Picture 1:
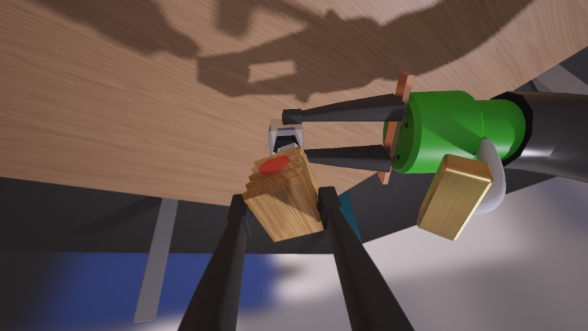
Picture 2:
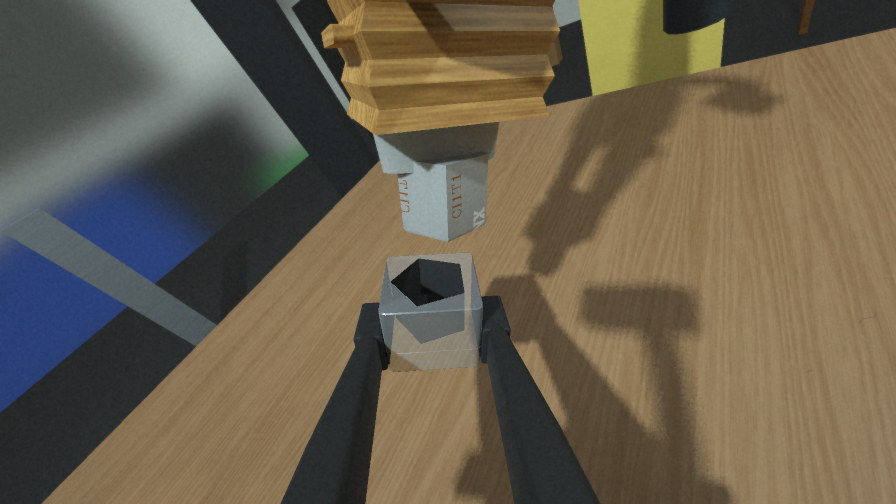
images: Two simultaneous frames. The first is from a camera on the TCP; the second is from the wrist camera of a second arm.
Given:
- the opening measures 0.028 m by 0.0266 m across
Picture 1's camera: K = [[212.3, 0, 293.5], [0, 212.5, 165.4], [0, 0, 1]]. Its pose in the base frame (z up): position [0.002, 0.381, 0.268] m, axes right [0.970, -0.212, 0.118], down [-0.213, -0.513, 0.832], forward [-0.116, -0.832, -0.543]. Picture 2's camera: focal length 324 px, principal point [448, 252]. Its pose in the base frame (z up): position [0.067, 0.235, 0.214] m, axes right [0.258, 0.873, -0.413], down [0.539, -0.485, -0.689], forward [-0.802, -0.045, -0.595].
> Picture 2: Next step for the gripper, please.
Swing the gripped fitting's rear end 4 degrees nearer to the camera, pivoting on its tip. Twist it 20 degrees clockwise, as seen from its rear end. Move the gripped fitting 5.7 mm to the left and 4.6 mm further from the camera. Then guide it straight in.
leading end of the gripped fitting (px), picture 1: [291, 155]
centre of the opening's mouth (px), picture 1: [286, 146]
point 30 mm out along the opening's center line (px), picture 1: [286, 163]
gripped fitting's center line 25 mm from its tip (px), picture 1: [289, 171]
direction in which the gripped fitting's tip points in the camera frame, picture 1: [0.04, -0.56, 0.83]
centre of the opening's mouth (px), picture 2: [430, 279]
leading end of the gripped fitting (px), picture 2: [444, 223]
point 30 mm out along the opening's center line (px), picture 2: [425, 205]
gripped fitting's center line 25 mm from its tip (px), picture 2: [440, 140]
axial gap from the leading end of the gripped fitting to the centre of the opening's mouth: 26.0 mm
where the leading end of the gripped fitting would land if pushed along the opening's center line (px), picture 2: [446, 286]
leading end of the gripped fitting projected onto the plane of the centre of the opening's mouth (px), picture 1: [291, 141]

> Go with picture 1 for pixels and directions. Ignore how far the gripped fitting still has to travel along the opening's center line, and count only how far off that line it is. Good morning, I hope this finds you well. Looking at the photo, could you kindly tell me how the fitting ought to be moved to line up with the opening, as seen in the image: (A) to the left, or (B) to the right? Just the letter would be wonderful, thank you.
A

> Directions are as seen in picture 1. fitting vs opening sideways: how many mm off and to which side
4.3 mm, right
